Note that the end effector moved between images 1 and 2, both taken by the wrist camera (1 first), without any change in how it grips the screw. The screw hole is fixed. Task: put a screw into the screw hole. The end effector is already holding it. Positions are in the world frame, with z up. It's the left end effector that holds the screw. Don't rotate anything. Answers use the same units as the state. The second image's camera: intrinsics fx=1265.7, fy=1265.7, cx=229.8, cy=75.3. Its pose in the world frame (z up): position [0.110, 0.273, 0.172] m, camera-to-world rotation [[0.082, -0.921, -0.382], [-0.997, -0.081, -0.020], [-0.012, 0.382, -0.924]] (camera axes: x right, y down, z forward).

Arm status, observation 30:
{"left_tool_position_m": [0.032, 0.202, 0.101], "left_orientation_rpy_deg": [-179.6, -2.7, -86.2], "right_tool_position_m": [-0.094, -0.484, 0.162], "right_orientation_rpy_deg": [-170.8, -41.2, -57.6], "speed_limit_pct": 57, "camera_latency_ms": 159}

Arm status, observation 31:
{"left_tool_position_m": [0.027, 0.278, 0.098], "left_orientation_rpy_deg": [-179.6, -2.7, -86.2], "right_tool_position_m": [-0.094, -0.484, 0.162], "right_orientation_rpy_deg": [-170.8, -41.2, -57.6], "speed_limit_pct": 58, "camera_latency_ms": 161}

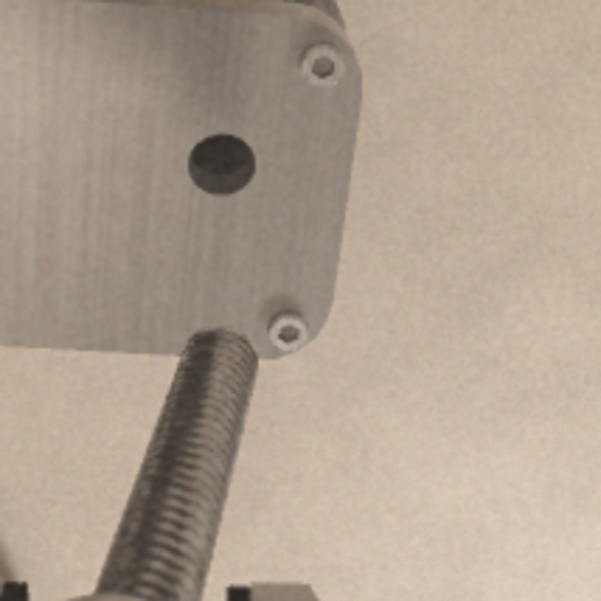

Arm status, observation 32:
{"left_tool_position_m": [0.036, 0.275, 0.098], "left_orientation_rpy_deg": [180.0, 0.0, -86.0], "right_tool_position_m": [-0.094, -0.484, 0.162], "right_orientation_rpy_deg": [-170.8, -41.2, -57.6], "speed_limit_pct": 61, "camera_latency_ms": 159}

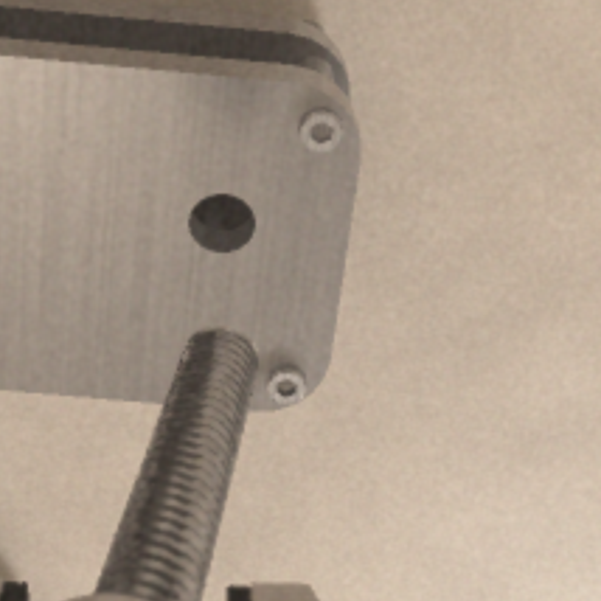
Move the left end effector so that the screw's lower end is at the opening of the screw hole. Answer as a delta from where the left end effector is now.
[-0.003, 0.000, -0.033]

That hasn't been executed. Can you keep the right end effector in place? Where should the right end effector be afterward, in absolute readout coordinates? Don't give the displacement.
[-0.094, -0.484, 0.162]
